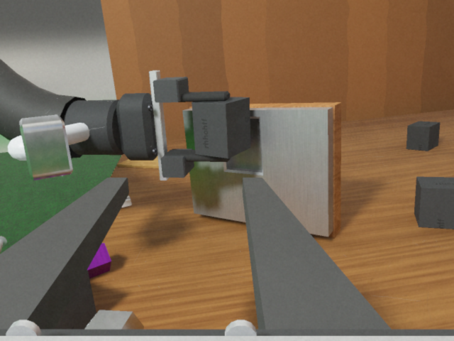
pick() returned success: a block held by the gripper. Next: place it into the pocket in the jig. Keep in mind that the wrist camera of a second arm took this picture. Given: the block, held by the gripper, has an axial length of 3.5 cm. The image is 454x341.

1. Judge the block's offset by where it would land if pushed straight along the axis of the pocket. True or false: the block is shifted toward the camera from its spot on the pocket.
True
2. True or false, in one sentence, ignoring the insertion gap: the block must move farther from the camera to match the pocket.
True, it must move farther from the camera.
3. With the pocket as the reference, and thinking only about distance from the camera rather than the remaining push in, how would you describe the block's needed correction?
Further from the camera
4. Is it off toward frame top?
Yes
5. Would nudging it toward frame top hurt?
Yes
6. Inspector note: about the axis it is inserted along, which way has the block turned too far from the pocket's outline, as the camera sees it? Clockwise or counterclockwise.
clockwise
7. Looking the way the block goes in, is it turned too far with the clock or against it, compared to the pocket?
With it
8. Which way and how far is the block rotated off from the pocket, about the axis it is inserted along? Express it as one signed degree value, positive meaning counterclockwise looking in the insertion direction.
-3°
